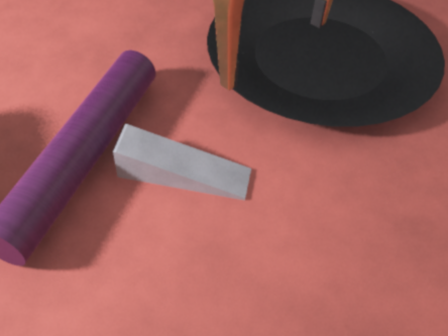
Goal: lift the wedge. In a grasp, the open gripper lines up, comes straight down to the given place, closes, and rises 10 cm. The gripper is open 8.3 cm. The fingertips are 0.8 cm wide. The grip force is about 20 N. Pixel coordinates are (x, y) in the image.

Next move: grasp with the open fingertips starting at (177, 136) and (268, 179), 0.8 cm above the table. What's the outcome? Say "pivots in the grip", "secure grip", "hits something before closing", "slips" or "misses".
slips
